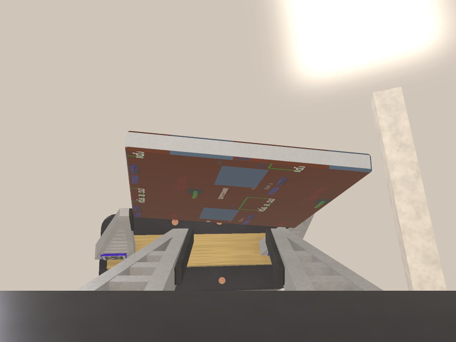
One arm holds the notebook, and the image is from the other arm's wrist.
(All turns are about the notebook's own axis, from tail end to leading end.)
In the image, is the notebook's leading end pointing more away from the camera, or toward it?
Toward
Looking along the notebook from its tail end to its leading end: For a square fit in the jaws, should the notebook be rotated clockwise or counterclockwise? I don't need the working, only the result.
Clockwise
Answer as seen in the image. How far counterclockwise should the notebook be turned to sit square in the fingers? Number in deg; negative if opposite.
+4.6
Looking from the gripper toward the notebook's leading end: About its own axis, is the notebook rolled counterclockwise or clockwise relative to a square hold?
Counterclockwise
